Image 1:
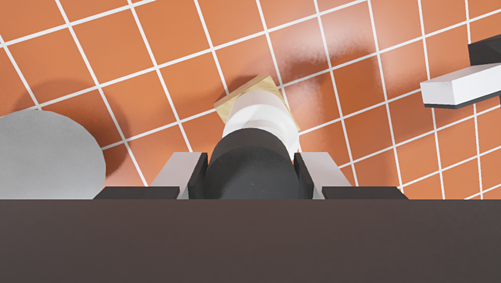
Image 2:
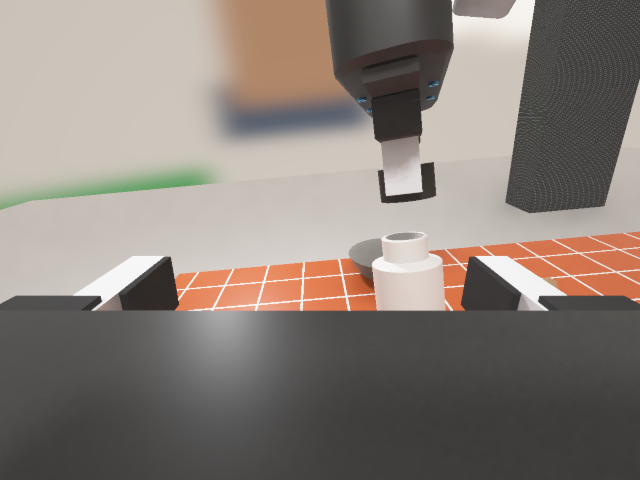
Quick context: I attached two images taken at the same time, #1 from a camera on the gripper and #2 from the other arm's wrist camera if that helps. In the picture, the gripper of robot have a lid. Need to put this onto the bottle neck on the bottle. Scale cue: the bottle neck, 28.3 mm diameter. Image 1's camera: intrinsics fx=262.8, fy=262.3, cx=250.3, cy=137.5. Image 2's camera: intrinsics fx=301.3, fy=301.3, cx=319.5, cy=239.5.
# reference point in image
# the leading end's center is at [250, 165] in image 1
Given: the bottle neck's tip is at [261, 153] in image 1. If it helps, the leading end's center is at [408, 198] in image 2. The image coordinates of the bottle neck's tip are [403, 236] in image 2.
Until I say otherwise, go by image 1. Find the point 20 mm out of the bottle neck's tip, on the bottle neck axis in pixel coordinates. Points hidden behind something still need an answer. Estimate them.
[263, 171]

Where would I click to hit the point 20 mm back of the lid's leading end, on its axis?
[251, 190]

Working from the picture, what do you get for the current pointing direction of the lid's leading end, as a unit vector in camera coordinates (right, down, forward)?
[-0.01, -0.34, 0.94]

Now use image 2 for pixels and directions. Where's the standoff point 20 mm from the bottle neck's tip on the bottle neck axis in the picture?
[401, 204]

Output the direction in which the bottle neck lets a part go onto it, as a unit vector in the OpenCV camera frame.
[0.14, 0.97, 0.19]

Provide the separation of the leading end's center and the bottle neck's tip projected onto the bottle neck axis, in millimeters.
23 mm

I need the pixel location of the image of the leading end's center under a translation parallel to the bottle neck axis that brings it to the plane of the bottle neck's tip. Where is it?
[410, 233]

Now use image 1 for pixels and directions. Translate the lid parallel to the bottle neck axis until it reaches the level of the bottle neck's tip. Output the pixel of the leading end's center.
[250, 145]

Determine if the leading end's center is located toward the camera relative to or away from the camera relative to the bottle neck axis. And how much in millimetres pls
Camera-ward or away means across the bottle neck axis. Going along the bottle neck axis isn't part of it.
Toward, 4 mm

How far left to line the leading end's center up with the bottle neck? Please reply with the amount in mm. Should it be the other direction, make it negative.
-6

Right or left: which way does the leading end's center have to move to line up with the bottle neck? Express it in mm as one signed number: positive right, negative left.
+6

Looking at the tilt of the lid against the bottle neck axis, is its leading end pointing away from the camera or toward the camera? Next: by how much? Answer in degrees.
Toward, 0.7°
